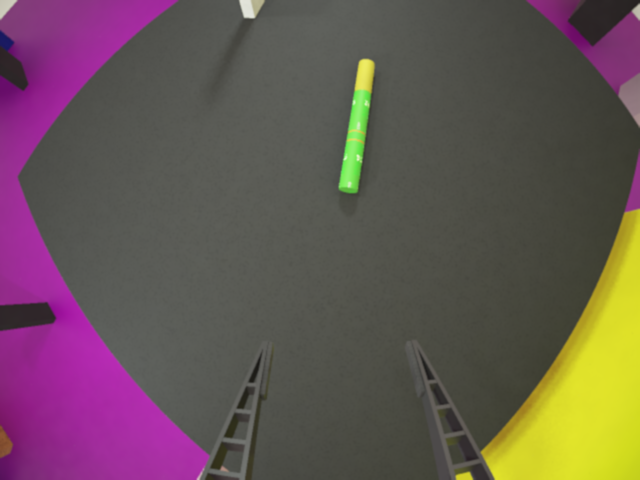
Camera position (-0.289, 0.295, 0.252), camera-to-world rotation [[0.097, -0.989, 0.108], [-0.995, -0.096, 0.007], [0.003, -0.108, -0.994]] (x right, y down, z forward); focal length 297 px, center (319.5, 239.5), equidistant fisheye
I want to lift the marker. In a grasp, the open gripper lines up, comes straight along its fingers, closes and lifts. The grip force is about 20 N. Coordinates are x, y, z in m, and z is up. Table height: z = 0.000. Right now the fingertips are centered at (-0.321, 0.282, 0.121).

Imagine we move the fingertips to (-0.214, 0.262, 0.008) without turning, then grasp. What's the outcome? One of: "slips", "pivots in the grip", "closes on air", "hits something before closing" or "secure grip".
secure grip

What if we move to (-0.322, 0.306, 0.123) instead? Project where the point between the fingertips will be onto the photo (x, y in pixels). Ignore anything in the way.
(285, 345)

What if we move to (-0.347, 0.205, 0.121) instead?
(480, 396)
